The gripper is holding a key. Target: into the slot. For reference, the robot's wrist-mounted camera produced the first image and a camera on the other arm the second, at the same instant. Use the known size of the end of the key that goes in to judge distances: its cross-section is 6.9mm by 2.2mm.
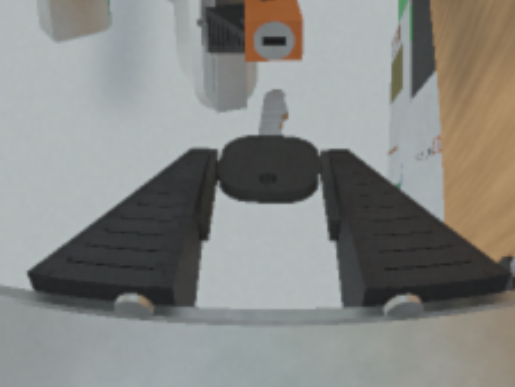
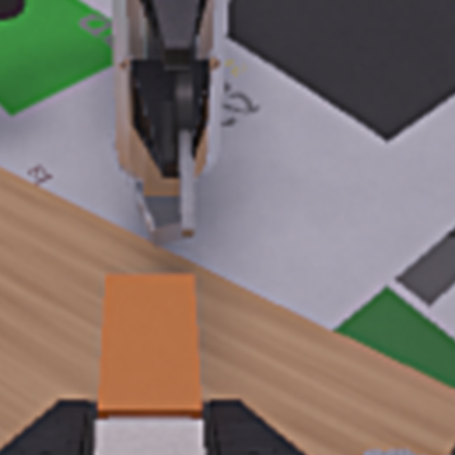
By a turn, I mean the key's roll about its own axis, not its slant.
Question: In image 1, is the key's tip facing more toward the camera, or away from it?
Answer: Away
